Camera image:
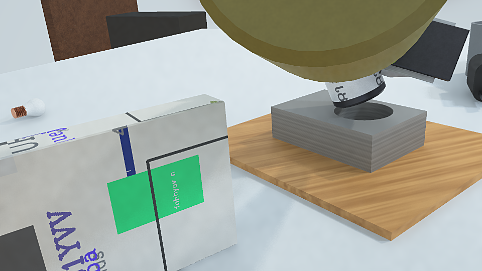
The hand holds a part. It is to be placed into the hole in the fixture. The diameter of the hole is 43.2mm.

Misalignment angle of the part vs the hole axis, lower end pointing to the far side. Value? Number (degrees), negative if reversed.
-1
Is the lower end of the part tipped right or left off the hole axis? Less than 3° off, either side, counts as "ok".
Right
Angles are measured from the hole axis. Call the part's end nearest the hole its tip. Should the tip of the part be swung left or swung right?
It should be swung left.
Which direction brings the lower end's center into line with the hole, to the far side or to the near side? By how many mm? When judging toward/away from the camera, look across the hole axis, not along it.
Hard to tell from this view: probably between 5.0 mm to the near side and 5.0 mm to the far side. I'd look again from closer, or from another side.
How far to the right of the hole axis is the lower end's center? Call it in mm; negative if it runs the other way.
-2.3
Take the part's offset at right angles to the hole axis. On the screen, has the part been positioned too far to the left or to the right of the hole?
It has been positioned too far to the left.
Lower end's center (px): [360, 97]
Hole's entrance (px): [363, 110]
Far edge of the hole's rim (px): [363, 102]
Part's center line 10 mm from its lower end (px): [355, 85]
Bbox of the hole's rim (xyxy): [333, 102, 393, 120]
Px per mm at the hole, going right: 1.4
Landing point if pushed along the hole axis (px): [359, 109]
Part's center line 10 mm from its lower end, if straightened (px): [360, 84]
